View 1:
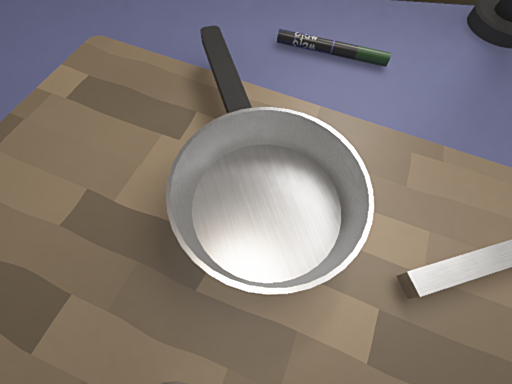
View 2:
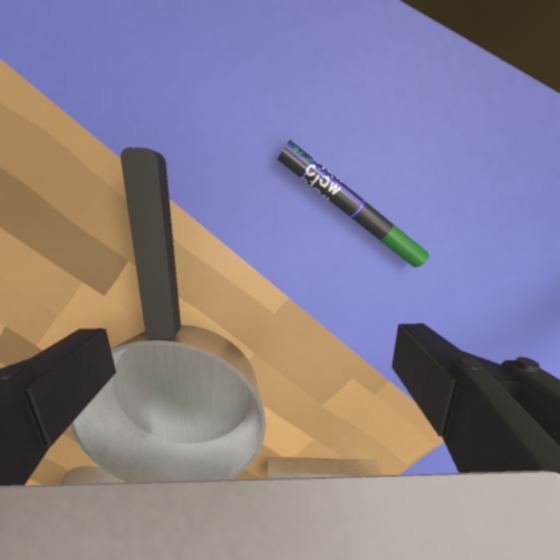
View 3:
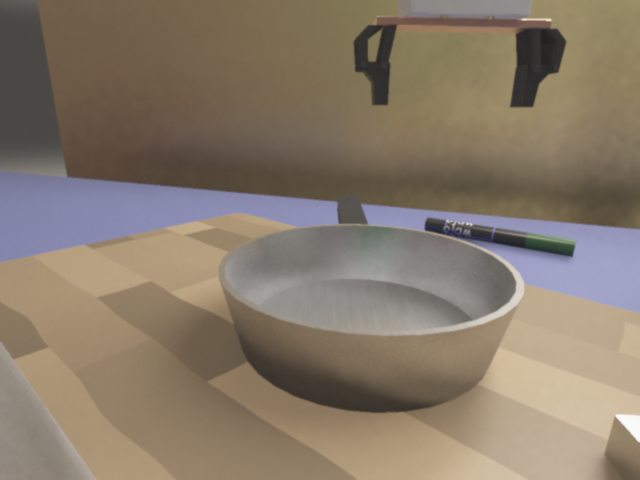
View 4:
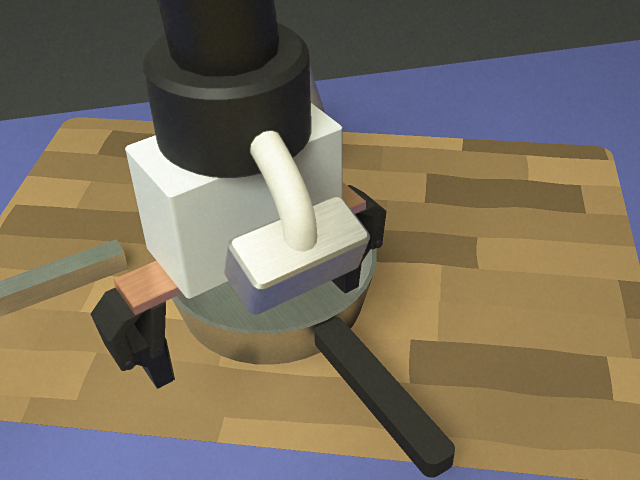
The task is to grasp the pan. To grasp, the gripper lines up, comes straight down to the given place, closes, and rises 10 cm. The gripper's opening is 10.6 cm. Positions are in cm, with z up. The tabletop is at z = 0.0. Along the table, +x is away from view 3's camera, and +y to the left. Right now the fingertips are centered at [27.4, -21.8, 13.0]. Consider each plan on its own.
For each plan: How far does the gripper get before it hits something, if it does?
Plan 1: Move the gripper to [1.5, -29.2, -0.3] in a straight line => About 19.6 cm
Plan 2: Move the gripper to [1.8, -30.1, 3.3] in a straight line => All the way
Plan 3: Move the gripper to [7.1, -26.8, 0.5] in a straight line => About 19.1 cm
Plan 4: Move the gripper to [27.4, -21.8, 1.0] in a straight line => About 9.6 cm
